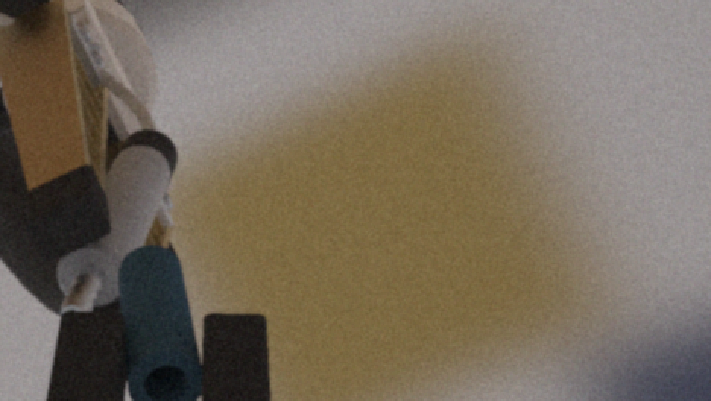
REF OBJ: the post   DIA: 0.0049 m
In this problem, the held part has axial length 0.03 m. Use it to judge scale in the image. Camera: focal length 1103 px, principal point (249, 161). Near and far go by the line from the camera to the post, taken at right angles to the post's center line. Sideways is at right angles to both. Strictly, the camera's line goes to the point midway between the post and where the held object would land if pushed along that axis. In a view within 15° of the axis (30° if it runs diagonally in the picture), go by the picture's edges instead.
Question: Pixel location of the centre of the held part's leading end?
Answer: (150, 272)

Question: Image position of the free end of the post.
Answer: (72, 316)

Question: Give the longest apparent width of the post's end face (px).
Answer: 25 px

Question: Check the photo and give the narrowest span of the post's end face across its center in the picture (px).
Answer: 22 px

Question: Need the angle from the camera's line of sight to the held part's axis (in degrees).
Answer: 27°

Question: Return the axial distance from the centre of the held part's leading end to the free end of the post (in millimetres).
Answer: 3 mm

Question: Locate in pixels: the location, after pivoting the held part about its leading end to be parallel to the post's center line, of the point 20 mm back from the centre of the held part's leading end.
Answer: (125, 340)

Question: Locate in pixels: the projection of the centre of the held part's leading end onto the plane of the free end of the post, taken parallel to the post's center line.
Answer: (153, 265)

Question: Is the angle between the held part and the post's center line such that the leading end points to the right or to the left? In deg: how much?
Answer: left, 12°

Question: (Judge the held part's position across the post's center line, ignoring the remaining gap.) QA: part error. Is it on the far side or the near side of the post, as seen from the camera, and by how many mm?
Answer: Near side, 13 mm

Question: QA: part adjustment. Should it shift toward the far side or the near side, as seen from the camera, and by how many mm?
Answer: Far side, 13 mm

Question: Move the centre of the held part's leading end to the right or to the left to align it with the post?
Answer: left

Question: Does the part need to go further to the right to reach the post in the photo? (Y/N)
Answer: N
